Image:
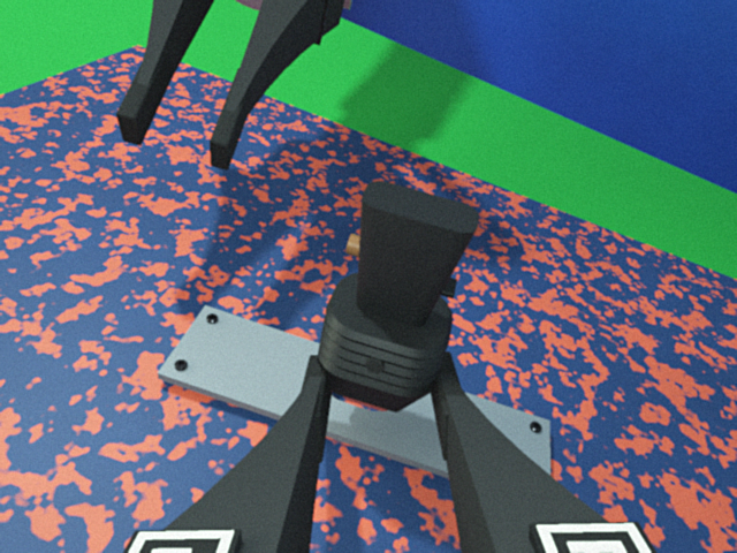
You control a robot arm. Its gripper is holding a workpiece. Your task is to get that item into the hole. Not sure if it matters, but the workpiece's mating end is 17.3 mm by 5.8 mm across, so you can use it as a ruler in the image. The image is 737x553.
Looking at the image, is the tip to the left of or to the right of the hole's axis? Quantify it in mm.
3.4 mm right
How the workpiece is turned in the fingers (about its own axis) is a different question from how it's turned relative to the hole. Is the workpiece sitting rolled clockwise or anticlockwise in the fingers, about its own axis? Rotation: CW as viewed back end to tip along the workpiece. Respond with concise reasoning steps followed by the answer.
Across its tip, its midline runs from x=343, y=392 to x=389, y=407
Square in the fingers, that would run from x=342, y=396 to x=390, y=402
So it's rolled about 13° clockwise
Answer: clockwise
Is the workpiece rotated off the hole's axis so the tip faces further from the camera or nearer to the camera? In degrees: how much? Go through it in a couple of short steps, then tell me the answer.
Tip at x=366, y=399
50 mm back along its center line: x=399, y=283
If it were straight, that would be at x=403, y=292
The difference has a component of 8.5 px further from the camera
At about 2.4 px/mm, that's 8.5 / 2.4 = 3.5 mm
Its back end leans asin(3.5 / 50) = 4° that way, so its tip points nearer to the camera
Answer: 4° nearer
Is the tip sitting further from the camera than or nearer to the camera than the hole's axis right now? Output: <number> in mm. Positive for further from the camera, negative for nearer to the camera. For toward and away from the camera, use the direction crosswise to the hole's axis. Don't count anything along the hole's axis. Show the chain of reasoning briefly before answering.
Tip at x=366, y=399, hole at x=357, y=396
Gap along the axis ≈ 8.2 mm
Pushed straight in, it lands at x=361, y=413
Its miss has a component of 15.1 px nearer to the camera
Scale that way ≈ 2.4 px/mm
Offset = 15.1 / 2.4 = 6.3 mm
Answer: -6.3
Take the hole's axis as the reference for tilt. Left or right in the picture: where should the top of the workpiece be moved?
Right
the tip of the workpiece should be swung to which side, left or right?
left
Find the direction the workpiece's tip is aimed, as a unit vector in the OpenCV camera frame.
[-0.18, 0.78, 0.60]
